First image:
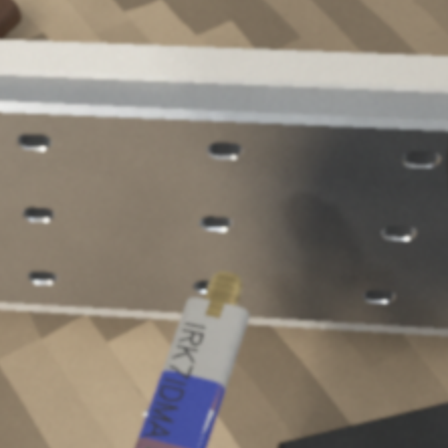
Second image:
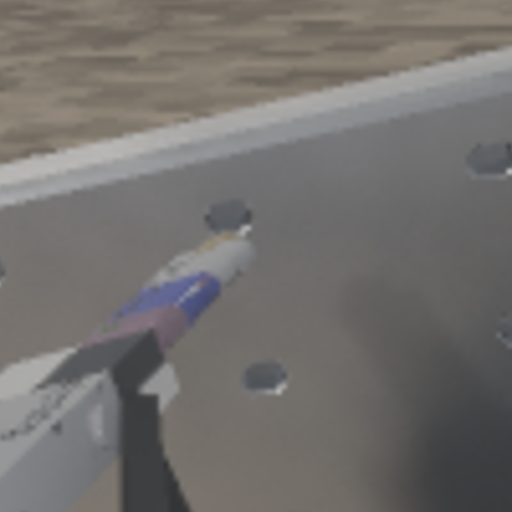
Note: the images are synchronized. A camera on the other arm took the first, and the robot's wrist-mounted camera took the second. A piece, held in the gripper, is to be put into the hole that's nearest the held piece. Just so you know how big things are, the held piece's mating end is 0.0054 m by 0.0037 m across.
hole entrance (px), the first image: (224, 150)
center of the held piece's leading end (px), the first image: (229, 277)
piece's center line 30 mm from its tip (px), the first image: (175, 434)
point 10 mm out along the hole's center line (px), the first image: (225, 196)
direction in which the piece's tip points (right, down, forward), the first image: [0.38, -0.67, 0.64]
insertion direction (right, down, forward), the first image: [0.10, -0.75, 0.65]
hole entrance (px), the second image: (228, 218)
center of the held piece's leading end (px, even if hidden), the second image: (228, 246)
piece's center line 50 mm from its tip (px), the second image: (87, 383)
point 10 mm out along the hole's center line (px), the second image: (230, 238)
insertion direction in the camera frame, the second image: [0.17, -0.30, 0.94]
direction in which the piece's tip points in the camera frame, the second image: [0.45, -0.29, 0.85]
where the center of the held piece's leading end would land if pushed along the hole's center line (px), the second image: (221, 187)
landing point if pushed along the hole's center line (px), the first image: (226, 135)
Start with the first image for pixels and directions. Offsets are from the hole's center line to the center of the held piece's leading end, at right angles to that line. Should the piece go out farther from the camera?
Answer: Yes
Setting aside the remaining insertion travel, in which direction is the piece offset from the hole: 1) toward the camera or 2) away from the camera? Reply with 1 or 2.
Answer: 1
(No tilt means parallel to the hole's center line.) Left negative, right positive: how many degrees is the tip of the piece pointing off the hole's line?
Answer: 16°
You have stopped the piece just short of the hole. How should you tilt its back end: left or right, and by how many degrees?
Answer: Right, 16°
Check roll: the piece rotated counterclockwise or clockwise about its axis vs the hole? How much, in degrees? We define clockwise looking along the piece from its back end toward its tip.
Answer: counterclockwise, 8 degrees
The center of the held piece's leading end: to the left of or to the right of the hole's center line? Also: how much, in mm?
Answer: right, 0.4 mm
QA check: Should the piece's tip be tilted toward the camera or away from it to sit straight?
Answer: The tip should be tilted 5° toward the camera.
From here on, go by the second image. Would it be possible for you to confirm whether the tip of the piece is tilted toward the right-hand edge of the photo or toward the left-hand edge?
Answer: It is tilted toward the right-hand edge.
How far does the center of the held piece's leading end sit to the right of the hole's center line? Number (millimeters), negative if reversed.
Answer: -1.1
